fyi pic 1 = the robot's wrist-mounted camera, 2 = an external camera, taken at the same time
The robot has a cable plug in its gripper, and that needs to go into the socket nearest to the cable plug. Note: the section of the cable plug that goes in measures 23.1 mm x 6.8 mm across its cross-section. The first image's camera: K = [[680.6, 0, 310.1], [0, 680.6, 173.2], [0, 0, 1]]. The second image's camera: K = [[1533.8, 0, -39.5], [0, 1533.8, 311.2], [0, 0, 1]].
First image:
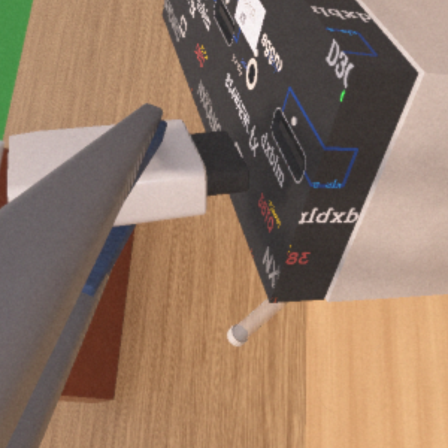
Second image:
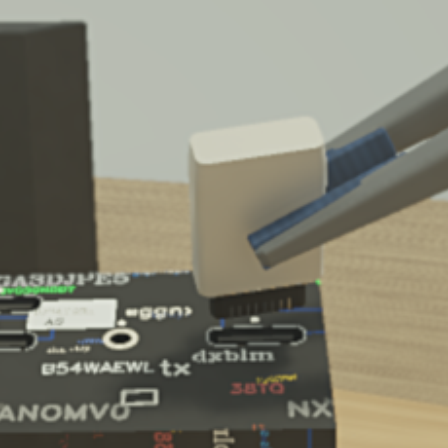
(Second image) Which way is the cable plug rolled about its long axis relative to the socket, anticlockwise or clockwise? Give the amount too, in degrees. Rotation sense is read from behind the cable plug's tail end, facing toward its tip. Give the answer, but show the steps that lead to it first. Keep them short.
Across its tip, its midline runs from (210, 312) to (304, 298)
Matched to the socket, that would run from (209, 306) to (305, 304)
So it's rolled about 10° anticlockwise
So: Anticlockwise, 10 degrees

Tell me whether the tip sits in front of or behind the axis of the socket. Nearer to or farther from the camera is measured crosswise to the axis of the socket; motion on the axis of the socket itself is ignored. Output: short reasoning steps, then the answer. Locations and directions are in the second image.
The second image: tip at (257, 305), socket at (255, 335)
The first image: tip at (236, 159), socket at (287, 143)
Let g be the gap along the axis, d the offset away from the second image's camera, and s the offset to the right in the second image
s ≈ 0.5 mm
In the second image it looks 7.3 mm out along the axis: 0.83 g + 0.56 d = 7.3
In the first image it looks 12.2 mm out along the axis: 0.92 g - 0.23 d - 0.32 s = 12.2
Solving: g = 12.2 mm, d = -5.0 mm
So: In front

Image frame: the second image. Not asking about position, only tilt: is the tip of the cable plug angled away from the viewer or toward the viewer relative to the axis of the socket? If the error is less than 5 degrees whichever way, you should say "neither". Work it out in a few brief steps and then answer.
Tip at (257, 305)
30 mm back along its center line: (256, 209)
If it were straight, that would be at (255, 197)
The difference has a component of 10.6 px toward the viewer
At about 2.13 px/mm, that's 10.6 / 2.13 = 5.0 mm
Its tail end leans asin(5.0 / 30) = 10° that way, so its tip points away from the viewer
So: Away
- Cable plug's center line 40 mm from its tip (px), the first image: (60, 178)
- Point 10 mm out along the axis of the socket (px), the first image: (249, 142)
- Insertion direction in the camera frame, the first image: [0.90, 0.02, 0.43]
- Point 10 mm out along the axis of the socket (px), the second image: (255, 302)
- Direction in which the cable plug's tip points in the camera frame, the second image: [0.13, 0.73, 0.67]
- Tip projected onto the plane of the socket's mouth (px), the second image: (258, 346)
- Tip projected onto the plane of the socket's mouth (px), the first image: (283, 161)
